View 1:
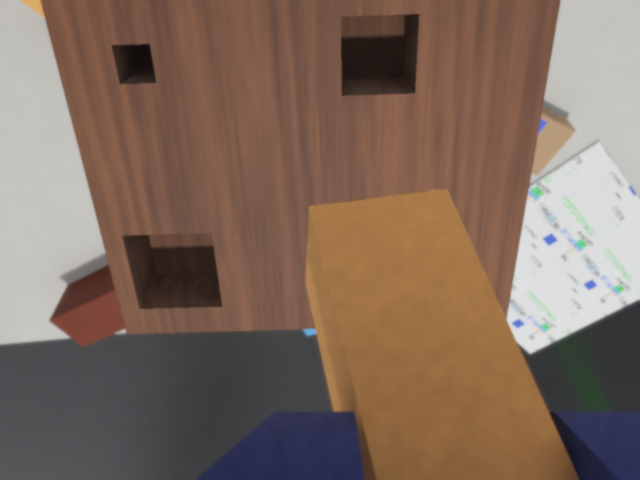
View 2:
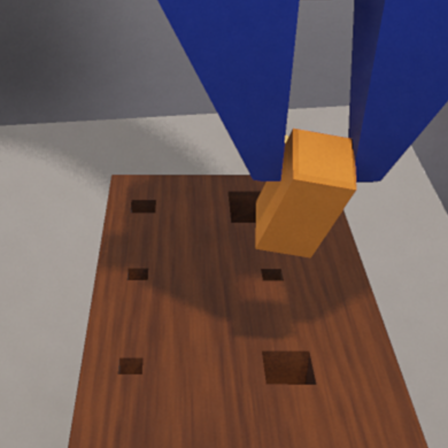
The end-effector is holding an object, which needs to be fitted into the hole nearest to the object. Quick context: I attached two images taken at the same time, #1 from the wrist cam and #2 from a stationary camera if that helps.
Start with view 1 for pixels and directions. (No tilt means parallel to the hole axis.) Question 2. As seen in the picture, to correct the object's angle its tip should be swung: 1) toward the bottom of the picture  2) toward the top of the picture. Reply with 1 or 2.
1

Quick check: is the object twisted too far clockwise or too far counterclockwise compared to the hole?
clockwise

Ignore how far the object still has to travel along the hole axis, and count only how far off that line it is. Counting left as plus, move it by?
-6 mm

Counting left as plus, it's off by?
6 mm

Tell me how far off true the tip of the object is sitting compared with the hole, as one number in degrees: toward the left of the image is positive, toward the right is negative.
11.5°

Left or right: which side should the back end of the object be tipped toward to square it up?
Left

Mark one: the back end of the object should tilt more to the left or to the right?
left

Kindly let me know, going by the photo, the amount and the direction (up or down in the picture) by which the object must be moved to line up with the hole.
Up, 10 mm

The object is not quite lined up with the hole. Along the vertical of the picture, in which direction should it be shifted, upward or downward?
Upward

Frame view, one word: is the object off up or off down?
down
